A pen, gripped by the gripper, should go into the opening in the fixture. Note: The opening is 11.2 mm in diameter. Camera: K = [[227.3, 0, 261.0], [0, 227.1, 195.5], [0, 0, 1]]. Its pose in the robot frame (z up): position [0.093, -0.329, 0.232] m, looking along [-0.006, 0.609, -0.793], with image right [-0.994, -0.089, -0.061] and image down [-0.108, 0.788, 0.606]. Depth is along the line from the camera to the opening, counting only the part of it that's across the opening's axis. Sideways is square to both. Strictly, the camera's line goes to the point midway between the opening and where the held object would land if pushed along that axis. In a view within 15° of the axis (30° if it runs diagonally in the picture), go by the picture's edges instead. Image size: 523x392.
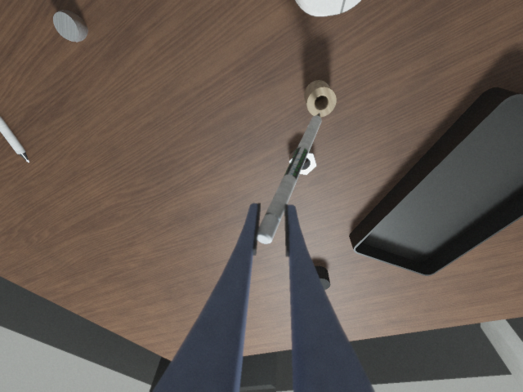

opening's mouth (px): (321, 102)
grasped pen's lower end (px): (319, 113)
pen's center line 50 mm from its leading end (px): (305, 144)
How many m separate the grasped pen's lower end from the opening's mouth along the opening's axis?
Can't tell exactly at this size: roughly 0.0000 to 0.0100 m. A closer look would settle it.
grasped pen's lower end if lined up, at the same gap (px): (322, 104)
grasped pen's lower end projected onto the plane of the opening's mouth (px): (318, 111)
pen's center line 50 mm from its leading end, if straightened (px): (330, 136)
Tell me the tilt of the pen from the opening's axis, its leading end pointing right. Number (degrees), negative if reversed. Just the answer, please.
20
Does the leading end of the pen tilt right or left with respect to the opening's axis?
right
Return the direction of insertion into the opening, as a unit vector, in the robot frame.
[0.00, 0.00, -1.00]
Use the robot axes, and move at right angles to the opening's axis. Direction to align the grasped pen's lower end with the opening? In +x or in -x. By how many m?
-x, 0.0004 m
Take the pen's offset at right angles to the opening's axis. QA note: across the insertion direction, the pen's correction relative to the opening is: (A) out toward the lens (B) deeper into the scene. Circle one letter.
A
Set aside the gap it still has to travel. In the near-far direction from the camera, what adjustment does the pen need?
Move it nearer the camera.
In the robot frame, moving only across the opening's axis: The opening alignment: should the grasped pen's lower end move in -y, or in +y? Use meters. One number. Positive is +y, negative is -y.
-0.0073
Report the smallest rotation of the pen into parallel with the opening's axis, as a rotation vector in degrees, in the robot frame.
[10, -17, 0]
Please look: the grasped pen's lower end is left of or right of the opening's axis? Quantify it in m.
left, 0.0049 m
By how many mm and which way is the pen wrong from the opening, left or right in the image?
4.9 mm left
